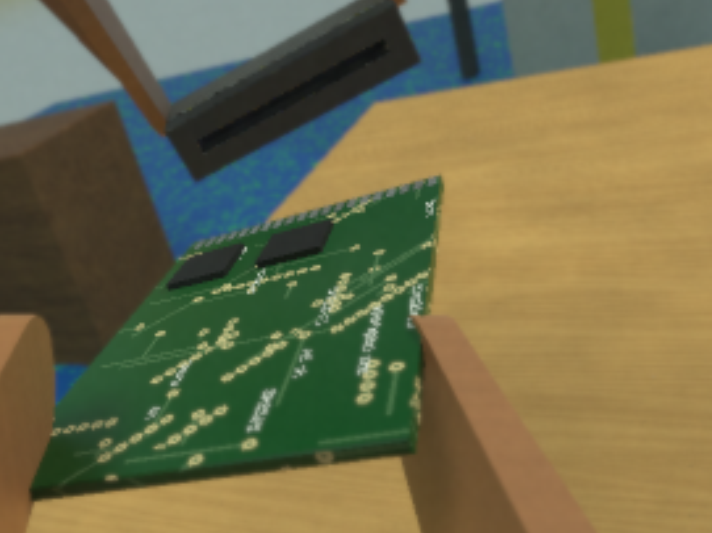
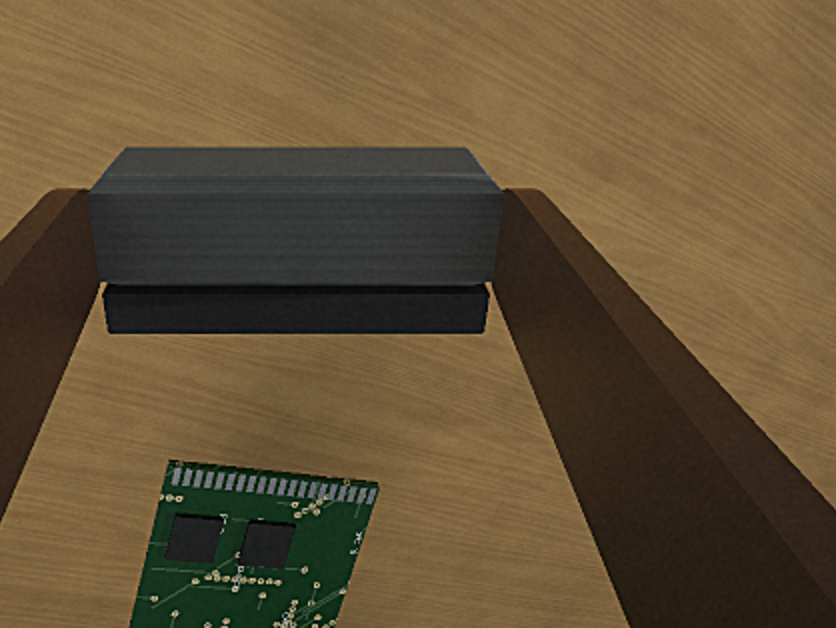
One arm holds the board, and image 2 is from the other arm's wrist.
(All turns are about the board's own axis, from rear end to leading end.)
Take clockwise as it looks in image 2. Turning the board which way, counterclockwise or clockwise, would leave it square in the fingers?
counterclockwise
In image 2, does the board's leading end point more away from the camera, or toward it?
toward
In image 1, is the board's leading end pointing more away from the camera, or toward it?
away
